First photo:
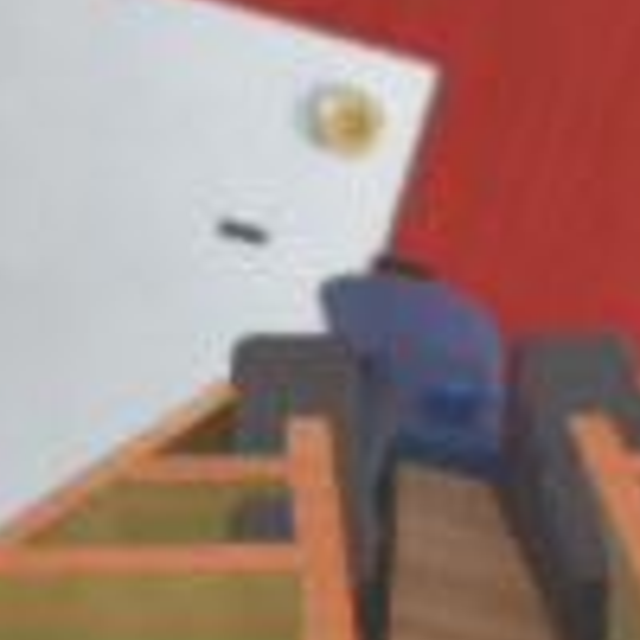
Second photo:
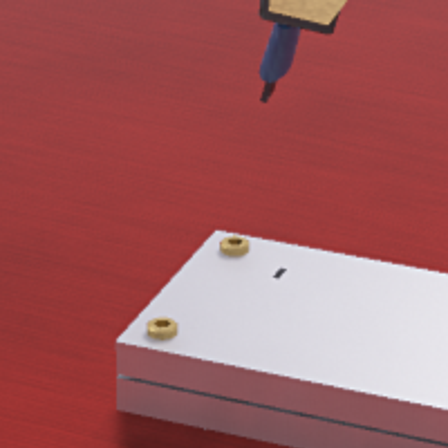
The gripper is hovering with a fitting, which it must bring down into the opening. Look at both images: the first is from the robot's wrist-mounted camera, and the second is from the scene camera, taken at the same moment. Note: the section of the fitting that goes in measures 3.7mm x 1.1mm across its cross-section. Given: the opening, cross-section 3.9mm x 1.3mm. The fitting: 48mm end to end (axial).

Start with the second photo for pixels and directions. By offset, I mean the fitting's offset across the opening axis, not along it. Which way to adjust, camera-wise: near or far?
Near.

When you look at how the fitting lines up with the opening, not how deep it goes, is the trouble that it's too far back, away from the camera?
Yes

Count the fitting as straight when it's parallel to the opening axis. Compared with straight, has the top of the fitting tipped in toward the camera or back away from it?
It has tipped 13.9 degrees in toward the camera.

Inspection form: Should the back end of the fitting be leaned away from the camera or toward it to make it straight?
The back end should be leaned 13.9° away from the camera.

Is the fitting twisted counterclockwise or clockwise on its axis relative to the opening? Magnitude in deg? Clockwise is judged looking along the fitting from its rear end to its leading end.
Unclear from this view: probably between 19.0° clockwise and 11.0° counterclockwise. I'd look again from closer, or from another side.

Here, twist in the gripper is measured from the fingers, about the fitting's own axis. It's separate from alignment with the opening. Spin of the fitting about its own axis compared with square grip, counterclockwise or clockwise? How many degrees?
Hard to tell from this view: probably between 34.0° clockwise and 4.0° clockwise. I'd look again from closer, or from another side.

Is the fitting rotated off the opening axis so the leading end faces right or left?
left

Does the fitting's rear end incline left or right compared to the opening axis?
right

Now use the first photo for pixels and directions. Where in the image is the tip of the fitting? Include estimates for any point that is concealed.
(398, 266)

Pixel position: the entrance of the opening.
(243, 232)

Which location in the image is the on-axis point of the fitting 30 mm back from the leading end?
(442, 525)

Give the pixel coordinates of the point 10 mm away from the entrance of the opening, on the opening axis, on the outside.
(277, 257)

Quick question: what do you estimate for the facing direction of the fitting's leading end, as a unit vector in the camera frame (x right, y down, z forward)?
[0.00, -0.44, 0.90]

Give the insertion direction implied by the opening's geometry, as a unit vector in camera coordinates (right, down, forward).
[-0.22, -0.22, 0.95]

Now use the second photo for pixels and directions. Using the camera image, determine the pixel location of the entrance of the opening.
(279, 273)

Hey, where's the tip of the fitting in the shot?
(266, 96)

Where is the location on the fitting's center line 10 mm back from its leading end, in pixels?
(281, 46)

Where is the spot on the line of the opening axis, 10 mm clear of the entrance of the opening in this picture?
(281, 217)

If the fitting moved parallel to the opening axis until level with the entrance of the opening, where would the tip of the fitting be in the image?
(262, 265)

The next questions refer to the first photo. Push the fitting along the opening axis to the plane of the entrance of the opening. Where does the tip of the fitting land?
(274, 192)

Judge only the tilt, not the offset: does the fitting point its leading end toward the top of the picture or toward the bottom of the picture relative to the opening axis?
up

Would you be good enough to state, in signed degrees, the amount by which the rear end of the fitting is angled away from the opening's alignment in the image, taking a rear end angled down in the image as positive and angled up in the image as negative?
+13.3°
